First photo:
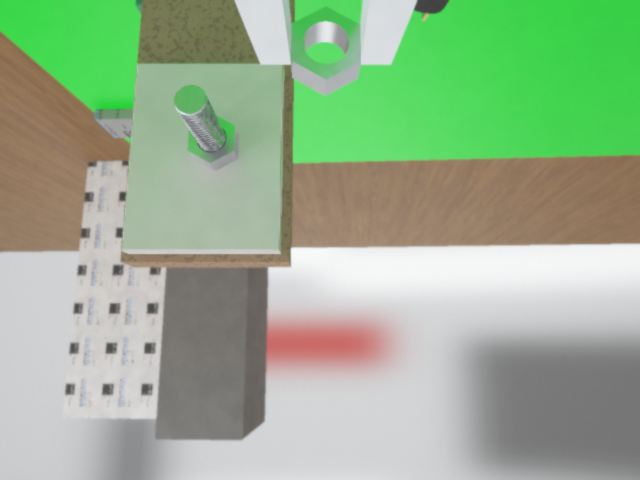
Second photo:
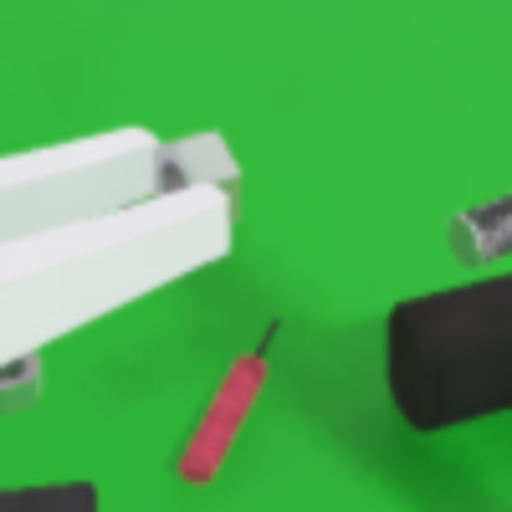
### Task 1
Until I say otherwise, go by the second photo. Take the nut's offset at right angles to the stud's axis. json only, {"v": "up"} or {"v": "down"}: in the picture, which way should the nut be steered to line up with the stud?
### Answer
{"v": "down"}

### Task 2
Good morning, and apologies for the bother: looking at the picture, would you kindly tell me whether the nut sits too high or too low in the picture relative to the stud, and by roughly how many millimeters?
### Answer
Too high, by 25.8 mm

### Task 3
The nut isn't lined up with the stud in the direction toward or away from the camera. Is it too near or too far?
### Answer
Too far
